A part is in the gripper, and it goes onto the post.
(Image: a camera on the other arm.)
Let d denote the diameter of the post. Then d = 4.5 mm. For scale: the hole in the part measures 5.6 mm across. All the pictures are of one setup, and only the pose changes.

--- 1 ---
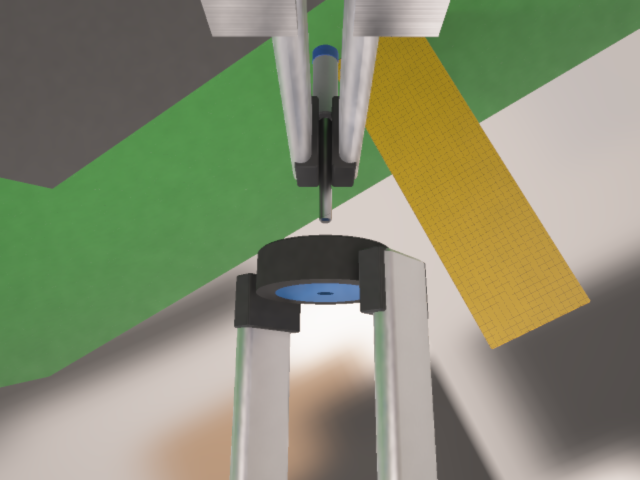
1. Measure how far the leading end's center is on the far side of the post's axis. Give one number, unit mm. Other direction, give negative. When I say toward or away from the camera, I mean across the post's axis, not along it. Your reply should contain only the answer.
0.0
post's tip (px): [325, 222]
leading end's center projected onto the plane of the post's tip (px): [325, 222]
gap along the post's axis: 11.2 mm

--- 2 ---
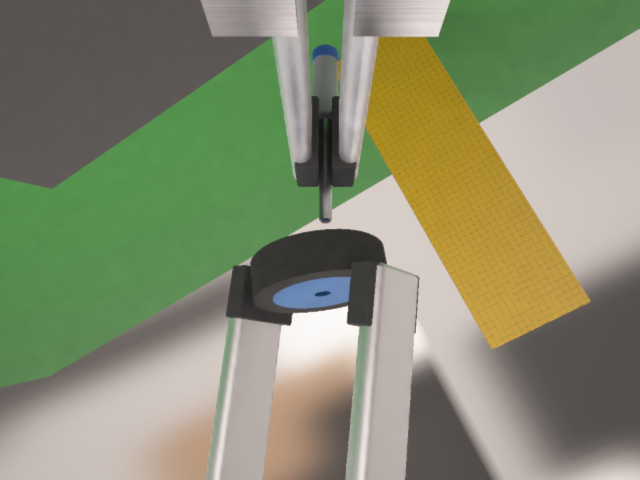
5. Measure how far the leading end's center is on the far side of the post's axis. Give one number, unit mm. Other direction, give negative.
1.6
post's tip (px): [325, 222]
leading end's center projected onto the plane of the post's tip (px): [317, 223]
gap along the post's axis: 11.5 mm

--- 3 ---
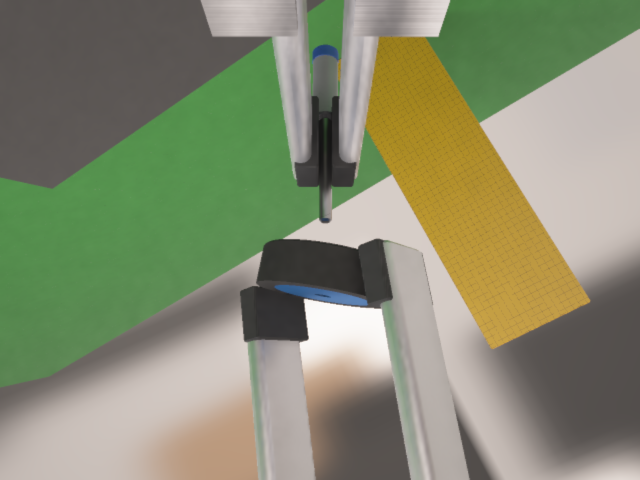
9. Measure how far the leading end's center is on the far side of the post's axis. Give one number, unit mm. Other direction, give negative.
2.7
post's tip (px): [325, 222]
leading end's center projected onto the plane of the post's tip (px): [329, 224]
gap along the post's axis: 11.5 mm

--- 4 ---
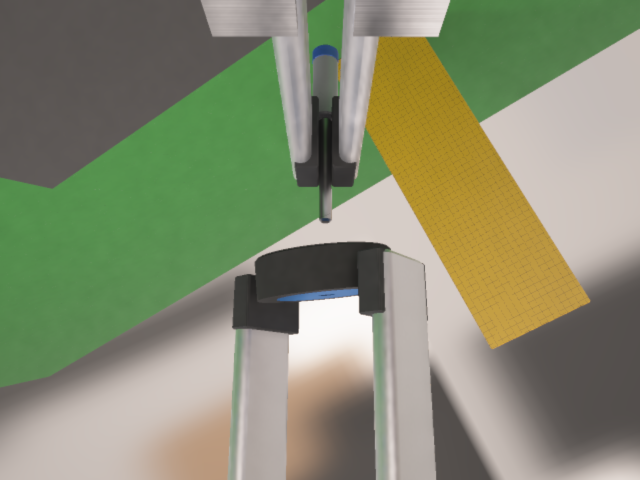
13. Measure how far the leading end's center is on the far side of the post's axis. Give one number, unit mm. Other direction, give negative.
-1.3
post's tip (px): [325, 222]
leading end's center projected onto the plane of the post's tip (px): [322, 220]
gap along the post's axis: 11.9 mm

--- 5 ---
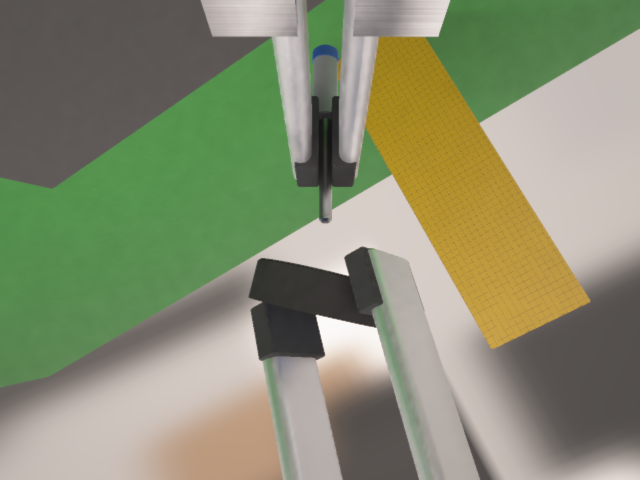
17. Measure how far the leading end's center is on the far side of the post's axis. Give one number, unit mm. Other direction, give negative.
3.6
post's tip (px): [325, 222]
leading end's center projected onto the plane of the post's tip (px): [323, 225]
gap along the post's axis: 17.2 mm
